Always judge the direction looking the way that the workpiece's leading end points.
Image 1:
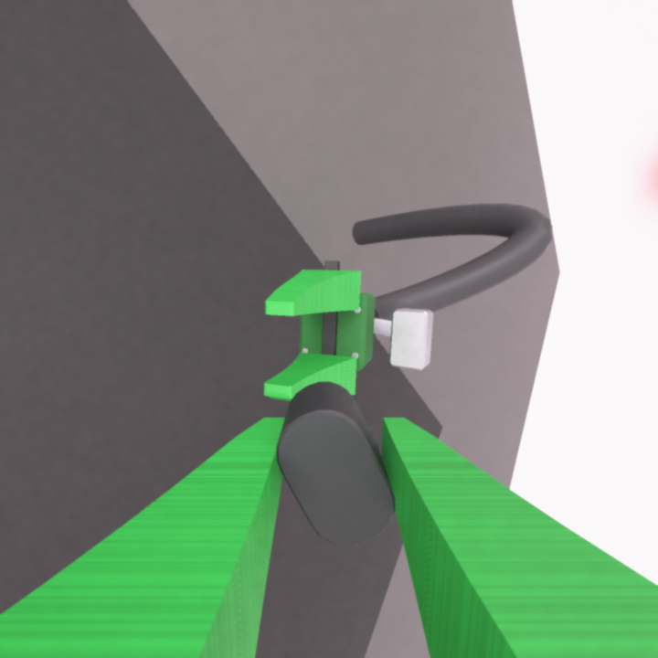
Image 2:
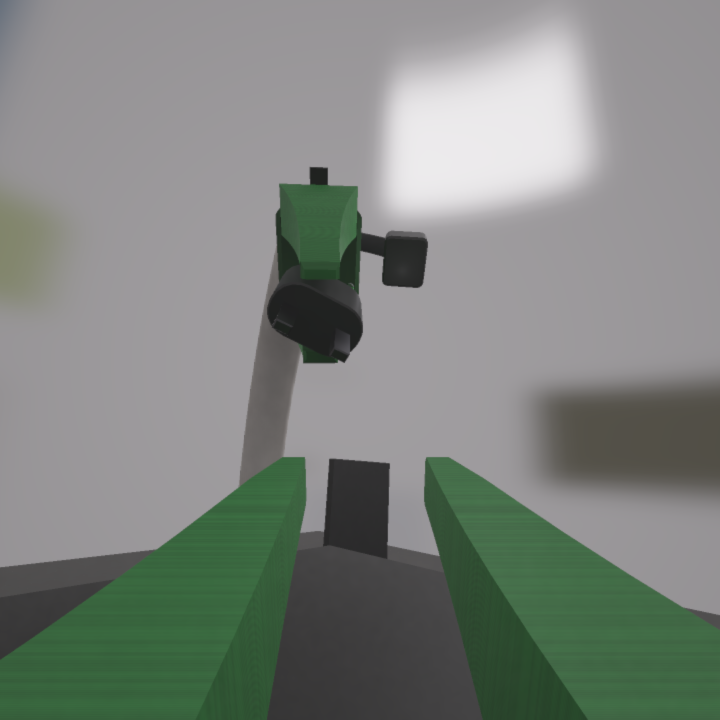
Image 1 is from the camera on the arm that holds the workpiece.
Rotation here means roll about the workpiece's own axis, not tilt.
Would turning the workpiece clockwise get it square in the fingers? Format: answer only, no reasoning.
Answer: Yes
